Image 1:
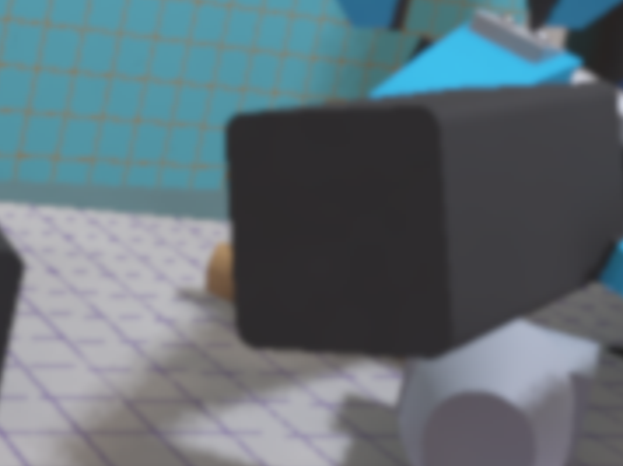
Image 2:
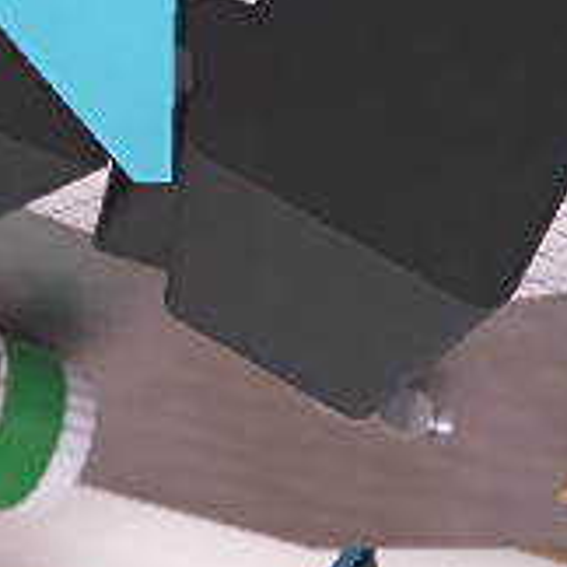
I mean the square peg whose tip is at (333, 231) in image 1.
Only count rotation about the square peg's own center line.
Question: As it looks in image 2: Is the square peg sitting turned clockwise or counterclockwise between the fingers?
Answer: clockwise
